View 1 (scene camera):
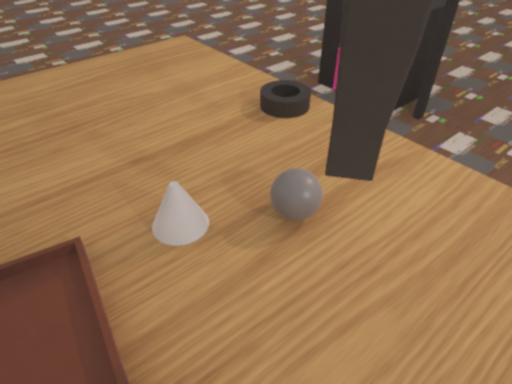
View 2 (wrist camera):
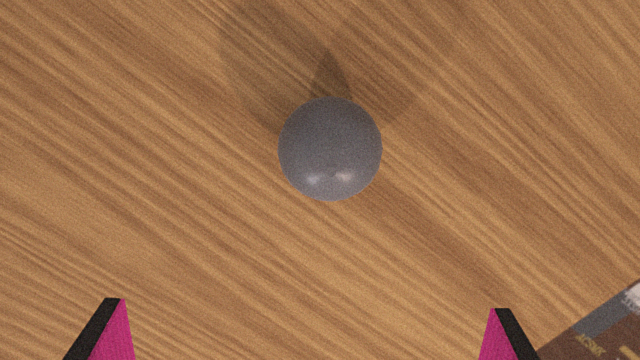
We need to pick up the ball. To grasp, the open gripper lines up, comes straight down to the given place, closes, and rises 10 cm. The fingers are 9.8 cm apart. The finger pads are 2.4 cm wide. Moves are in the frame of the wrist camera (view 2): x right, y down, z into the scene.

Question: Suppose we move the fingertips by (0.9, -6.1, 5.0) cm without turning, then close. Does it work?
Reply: Yes.
